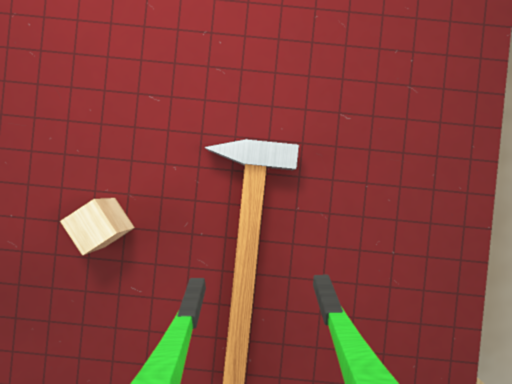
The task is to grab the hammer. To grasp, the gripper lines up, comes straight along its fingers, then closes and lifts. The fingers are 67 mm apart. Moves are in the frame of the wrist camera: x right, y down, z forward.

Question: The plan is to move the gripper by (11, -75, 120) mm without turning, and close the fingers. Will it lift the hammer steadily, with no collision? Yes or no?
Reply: Yes
